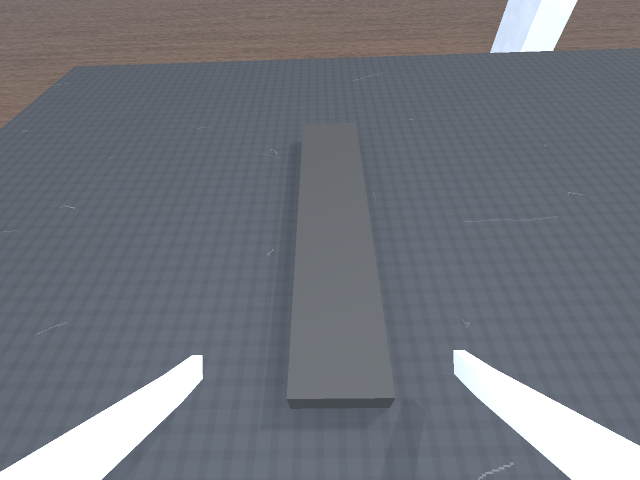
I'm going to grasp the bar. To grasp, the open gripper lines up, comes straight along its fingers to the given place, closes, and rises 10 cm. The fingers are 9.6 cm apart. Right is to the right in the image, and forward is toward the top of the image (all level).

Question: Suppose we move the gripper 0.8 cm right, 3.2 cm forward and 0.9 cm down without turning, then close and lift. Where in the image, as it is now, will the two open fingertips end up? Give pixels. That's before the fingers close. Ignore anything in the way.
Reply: (242, 303) and (447, 298)

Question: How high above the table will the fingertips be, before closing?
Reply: 1.3 cm

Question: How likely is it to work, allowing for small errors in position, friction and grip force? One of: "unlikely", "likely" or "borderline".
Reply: likely

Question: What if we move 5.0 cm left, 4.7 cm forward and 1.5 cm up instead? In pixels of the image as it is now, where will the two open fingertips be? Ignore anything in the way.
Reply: (107, 250) and (321, 245)

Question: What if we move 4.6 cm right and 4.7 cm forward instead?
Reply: (321, 265) and (524, 260)

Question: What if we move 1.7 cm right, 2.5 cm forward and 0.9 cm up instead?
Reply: (252, 297) and (486, 292)

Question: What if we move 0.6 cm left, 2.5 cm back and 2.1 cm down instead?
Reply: (187, 451) and (437, 447)
